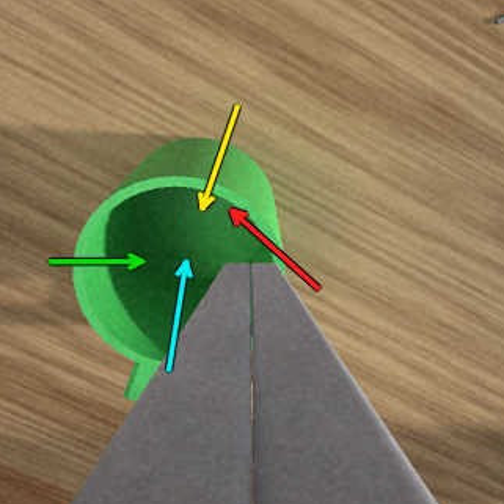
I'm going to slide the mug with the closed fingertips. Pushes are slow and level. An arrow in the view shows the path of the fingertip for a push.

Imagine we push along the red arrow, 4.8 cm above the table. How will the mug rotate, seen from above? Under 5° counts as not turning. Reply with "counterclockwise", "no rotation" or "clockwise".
counterclockwise
